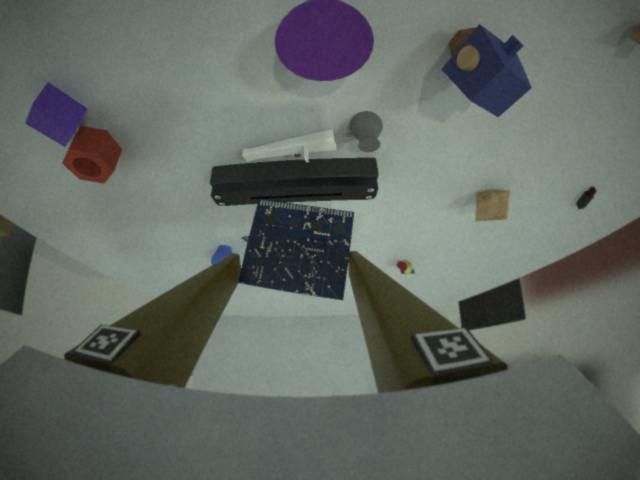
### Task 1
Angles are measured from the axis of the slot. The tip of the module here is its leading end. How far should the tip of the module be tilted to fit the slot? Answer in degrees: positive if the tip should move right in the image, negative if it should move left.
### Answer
-10°
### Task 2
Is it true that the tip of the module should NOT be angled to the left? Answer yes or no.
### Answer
no
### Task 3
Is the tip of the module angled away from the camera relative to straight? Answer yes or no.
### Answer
no
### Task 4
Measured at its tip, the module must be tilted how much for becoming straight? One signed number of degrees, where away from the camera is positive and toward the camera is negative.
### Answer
+2°
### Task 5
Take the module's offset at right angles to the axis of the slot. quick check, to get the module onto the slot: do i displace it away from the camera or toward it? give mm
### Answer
away from the camera, 12.3 mm
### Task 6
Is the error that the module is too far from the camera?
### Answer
No
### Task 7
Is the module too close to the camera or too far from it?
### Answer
Too close
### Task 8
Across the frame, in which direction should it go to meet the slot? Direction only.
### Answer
left
